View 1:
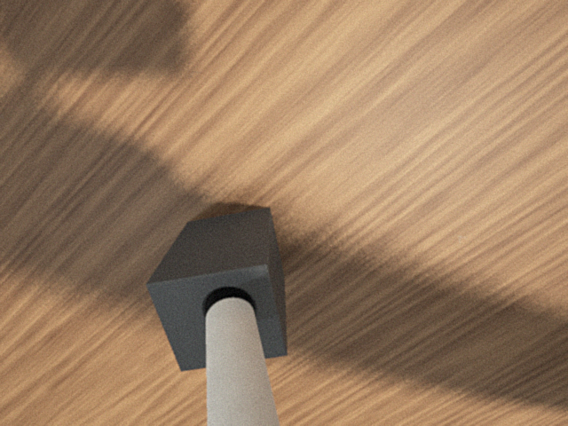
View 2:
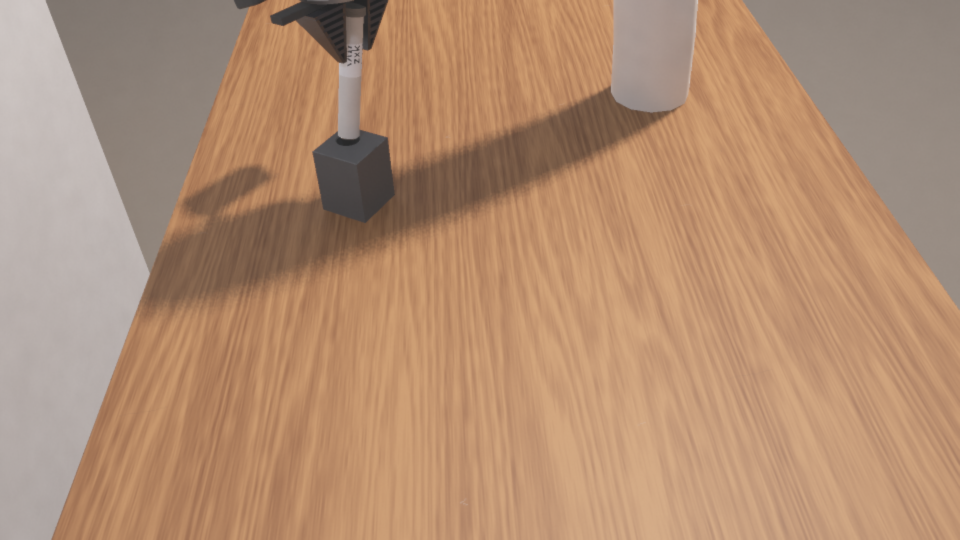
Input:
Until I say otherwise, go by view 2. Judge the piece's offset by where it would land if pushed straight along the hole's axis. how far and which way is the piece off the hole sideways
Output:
1 mm right
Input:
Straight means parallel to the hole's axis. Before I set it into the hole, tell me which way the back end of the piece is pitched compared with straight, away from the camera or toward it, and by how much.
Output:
Away from the camera by 8°
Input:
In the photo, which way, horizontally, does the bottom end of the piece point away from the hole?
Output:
Left
